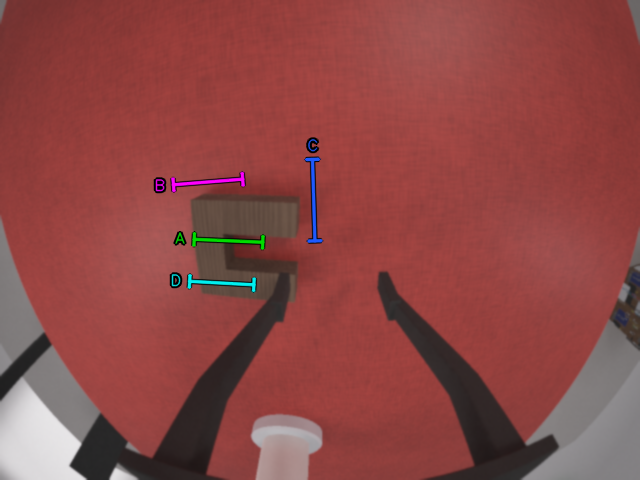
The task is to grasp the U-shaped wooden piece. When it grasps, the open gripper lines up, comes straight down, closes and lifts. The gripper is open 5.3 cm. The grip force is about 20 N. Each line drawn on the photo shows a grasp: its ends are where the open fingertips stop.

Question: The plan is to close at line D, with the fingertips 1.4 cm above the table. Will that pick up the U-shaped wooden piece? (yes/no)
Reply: no
